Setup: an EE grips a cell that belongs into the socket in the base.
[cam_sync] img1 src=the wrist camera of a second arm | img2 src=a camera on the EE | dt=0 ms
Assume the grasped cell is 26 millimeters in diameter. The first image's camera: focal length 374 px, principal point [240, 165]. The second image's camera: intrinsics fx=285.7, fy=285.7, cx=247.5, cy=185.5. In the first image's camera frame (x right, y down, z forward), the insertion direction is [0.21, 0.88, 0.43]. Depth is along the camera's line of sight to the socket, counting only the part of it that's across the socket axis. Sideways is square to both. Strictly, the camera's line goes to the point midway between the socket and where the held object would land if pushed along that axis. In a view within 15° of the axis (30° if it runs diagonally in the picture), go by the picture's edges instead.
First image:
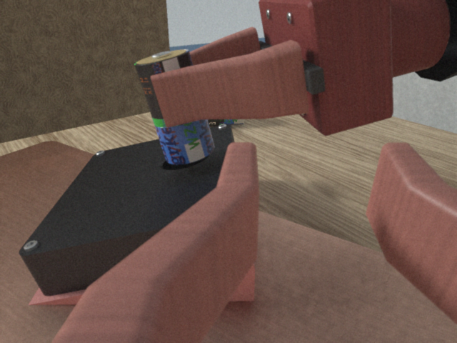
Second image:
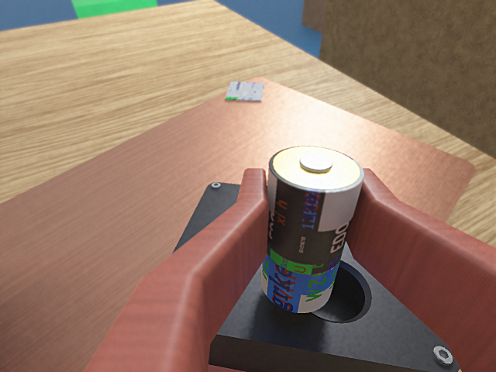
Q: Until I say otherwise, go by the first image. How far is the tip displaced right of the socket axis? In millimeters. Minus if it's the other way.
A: 3.2
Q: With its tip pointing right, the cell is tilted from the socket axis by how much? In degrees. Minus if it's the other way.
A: 0
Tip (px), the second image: [295, 281]
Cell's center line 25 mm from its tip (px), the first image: [176, 107]
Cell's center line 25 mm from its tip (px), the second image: [304, 232]
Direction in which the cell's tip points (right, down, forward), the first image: [0.21, 0.88, 0.43]
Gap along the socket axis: 7.2 mm
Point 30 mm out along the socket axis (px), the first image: [169, 106]
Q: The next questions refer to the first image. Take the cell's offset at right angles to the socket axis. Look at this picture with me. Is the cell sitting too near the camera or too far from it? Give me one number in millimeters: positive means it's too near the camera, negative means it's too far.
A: +15.4 mm
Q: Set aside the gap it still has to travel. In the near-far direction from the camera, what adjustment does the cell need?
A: Move it farther from the camera.
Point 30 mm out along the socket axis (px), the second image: [345, 229]
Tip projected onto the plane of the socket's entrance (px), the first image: [194, 165]
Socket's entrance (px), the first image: [185, 156]
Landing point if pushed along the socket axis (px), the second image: [293, 293]
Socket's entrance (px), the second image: [330, 285]
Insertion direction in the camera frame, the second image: [-0.02, 0.83, 0.55]
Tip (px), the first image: [190, 153]
